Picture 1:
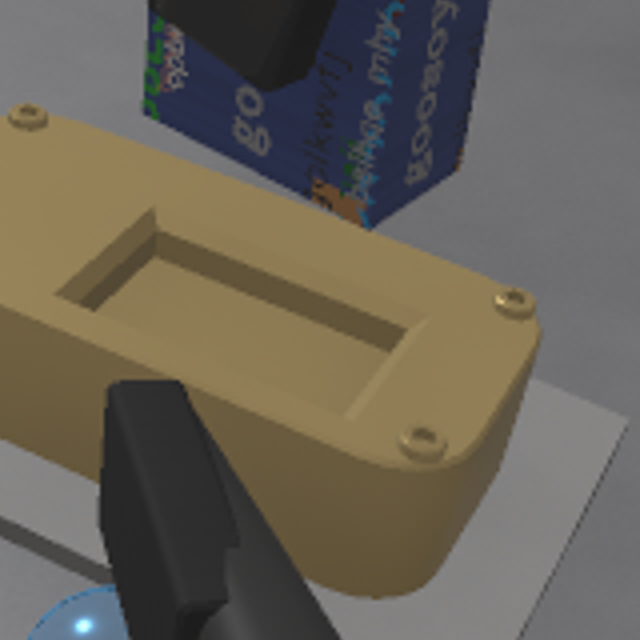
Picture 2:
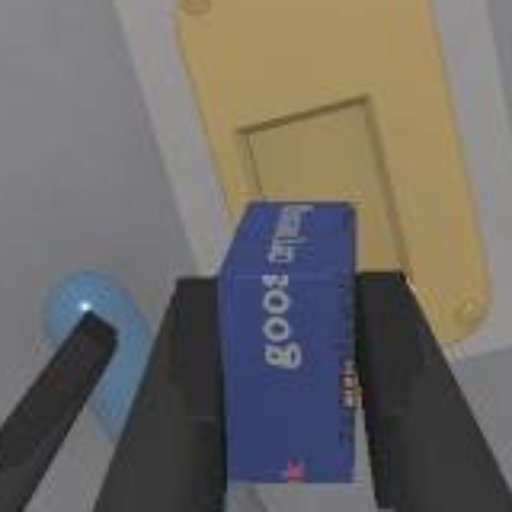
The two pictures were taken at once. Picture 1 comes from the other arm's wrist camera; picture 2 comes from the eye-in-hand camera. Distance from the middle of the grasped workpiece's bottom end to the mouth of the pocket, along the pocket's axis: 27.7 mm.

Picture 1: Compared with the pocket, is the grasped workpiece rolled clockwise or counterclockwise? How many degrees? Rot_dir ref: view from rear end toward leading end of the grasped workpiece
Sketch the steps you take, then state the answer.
Across its leading end, its midline runs from (192, 87) to (415, 199)
Matched to the pocket, that would run from (175, 99) to (430, 185)
So it's rolled about 13° clockwise
Final answer: 13° clockwise
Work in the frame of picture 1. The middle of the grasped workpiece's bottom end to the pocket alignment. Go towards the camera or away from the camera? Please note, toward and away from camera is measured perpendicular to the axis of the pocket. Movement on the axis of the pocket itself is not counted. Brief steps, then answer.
Picture 1: leading end at (300, 140), pocket at (246, 304)
Picture 2: leading end at (304, 290), pocket at (326, 211)
Let g be the gap along the axis, d the offset away from picture 1's camera, and s the offset to the right in picture 1
s ≈ 2.6 mm
In picture 1 it looks 19.2 mm out along the axis: 0.84 g + 0.55 d = 19.2
In picture 2 it looks -5.6 mm across the axis (right is positive): 0.9 d + 0.43 s = -5.6
Solving: g = 27.7 mm, d = -7.5 mm
Final answer: away
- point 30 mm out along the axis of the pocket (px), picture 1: (286, 89)
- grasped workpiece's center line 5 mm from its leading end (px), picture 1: (305, 102)
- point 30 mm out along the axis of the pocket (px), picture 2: (332, 259)
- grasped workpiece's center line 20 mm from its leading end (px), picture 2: (296, 332)
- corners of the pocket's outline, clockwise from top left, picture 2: (244, 137), (362, 106), (404, 282), (293, 310)
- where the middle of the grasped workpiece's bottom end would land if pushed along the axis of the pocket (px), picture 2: (301, 242)
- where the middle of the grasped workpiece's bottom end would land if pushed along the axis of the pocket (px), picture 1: (260, 342)
